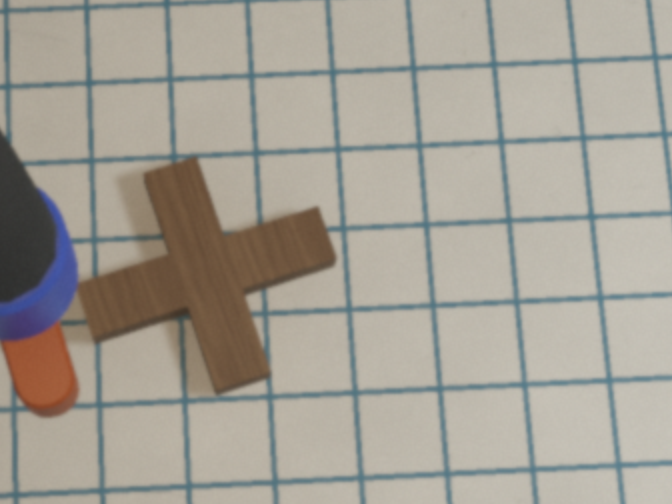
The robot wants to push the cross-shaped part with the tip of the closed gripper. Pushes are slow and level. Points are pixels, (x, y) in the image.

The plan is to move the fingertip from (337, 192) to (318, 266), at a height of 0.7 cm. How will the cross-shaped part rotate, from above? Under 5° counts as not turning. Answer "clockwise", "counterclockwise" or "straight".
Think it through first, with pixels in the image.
In the image, it goes mostly down.
The center of mass is at (206, 275).
The push's line passes right of the center of mass.
Pushing down, right of the center of mass, turns it clockwise.
Answer: clockwise
